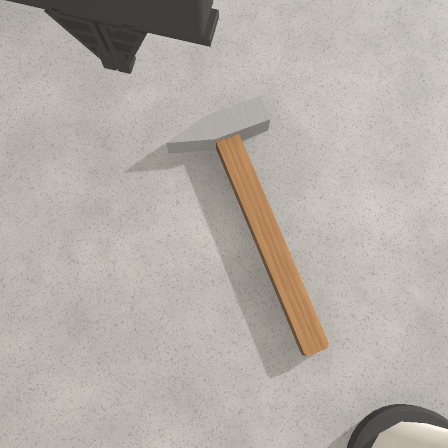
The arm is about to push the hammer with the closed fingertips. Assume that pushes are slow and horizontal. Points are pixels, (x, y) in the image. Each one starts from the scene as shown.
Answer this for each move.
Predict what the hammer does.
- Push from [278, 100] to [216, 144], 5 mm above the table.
It slides, and turns counterclockwise by about 30° (seen from above).
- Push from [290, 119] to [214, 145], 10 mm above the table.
It slides, and turns counterclockwise by about 15° (seen from above).
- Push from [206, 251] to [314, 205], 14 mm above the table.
It slides, and turns counterclockwise by about 35° (seen from above).
